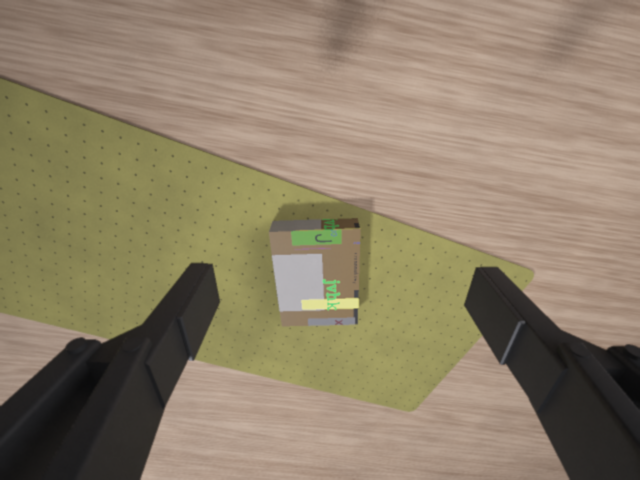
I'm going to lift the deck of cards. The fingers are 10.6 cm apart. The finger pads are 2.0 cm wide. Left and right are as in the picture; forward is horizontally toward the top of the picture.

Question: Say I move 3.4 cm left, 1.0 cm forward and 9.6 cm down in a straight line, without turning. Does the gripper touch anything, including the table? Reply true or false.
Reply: false
